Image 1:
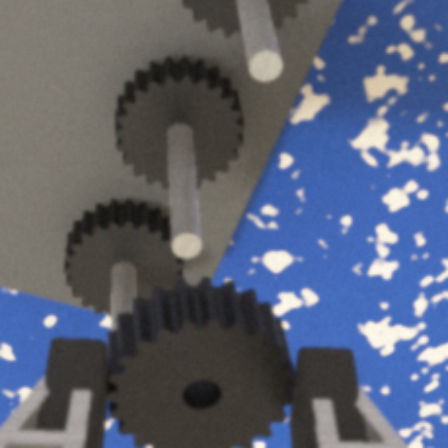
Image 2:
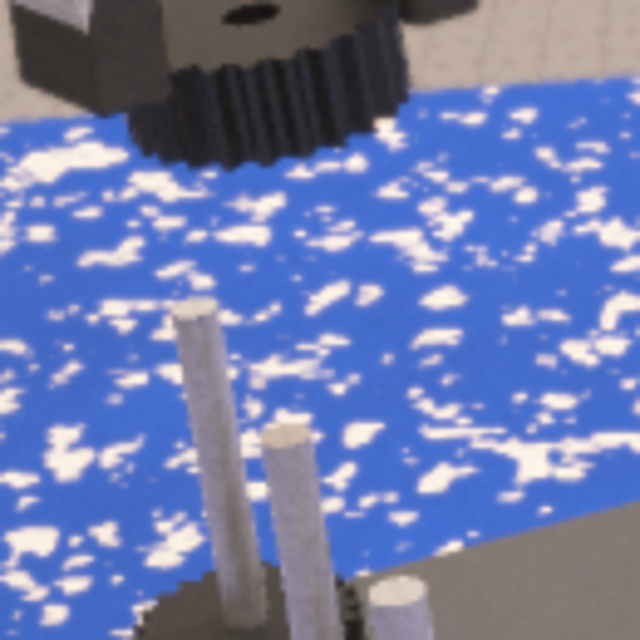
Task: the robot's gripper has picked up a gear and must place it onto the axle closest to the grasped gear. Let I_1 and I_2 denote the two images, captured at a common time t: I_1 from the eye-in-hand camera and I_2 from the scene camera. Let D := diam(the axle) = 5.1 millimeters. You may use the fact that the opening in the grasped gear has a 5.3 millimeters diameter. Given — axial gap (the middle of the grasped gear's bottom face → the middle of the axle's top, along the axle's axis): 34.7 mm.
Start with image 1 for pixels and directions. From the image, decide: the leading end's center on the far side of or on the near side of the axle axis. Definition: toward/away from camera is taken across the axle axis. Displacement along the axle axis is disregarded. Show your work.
Image 1: leading end at (195, 350), axle at (186, 245)
Image 2: leading end at (271, 111), axle at (285, 434)
Let g be the gap along the axis, d the offset away from image 1's camera, and s the offset to the right in image 1
s ≈ 0.3 mm
In image 1 it looks 14.8 mm out along the axis: 0.57 g + 0.82 d = 14.8
In image 2 it looks 29.0 mm out along the axis: 0.9 g + 0.36 d - 0.25 s = 29.0
Solving: g = 34.7 mm, d = -6.1 mm
=> near side
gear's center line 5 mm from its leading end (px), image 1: (198, 373)
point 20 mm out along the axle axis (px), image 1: (191, 319)
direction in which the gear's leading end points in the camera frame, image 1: [-0.08, -0.57, 0.81]
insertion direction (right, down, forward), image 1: [-0.03, -0.57, 0.82]
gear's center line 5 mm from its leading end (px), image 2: (260, 59)
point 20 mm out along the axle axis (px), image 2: (255, 245)
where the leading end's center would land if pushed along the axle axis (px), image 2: (323, 452)
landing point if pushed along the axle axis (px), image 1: (186, 215)
